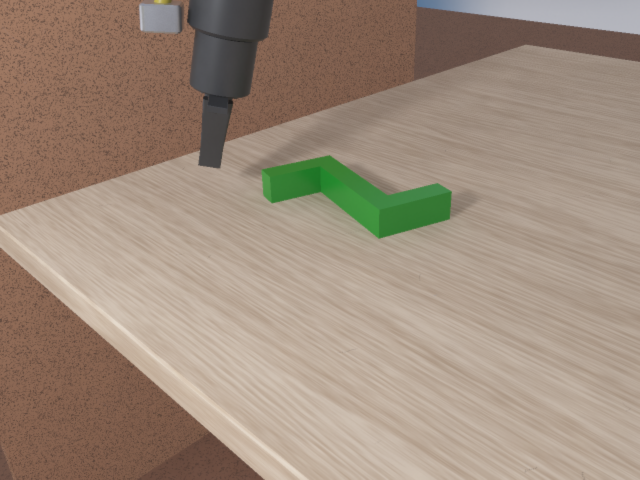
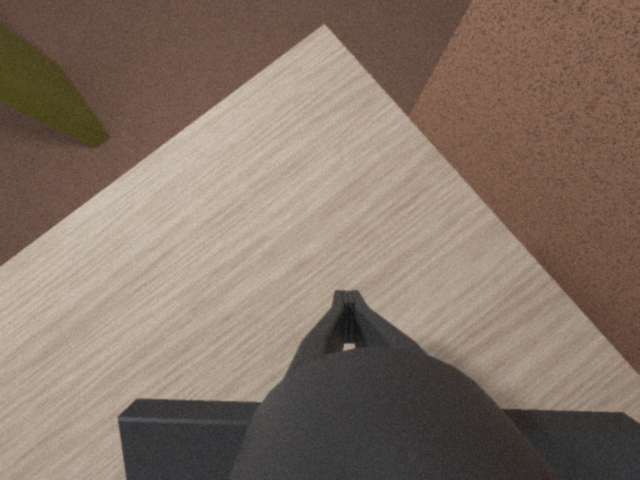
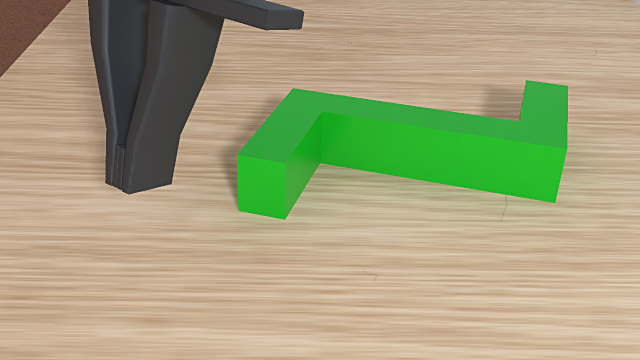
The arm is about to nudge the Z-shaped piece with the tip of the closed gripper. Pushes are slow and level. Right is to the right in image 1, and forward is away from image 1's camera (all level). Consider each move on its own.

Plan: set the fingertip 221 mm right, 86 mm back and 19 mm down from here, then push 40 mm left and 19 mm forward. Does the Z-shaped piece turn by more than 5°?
No

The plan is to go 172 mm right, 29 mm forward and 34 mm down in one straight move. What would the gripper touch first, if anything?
The Z-shaped piece

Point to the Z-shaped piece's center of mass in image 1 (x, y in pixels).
[352, 193]

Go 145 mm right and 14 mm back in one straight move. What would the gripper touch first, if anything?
Nothing

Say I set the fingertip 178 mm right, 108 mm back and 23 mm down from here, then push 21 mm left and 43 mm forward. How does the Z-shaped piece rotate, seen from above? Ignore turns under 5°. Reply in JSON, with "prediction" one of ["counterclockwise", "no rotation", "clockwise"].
{"prediction": "no rotation"}

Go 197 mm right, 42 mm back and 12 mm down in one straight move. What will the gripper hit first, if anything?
The Z-shaped piece

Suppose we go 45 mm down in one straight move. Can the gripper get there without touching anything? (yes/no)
no
